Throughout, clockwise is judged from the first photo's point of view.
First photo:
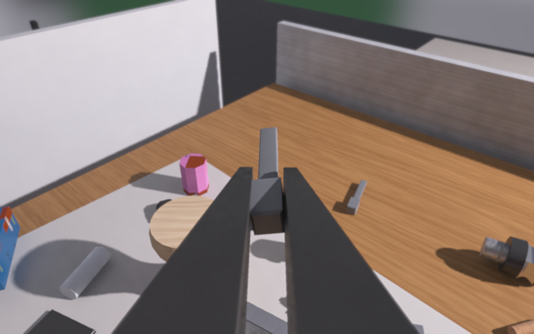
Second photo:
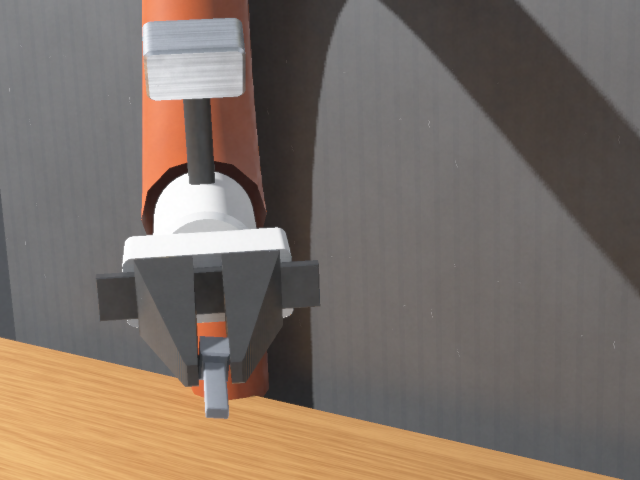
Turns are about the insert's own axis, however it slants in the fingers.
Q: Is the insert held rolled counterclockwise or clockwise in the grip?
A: Counterclockwise
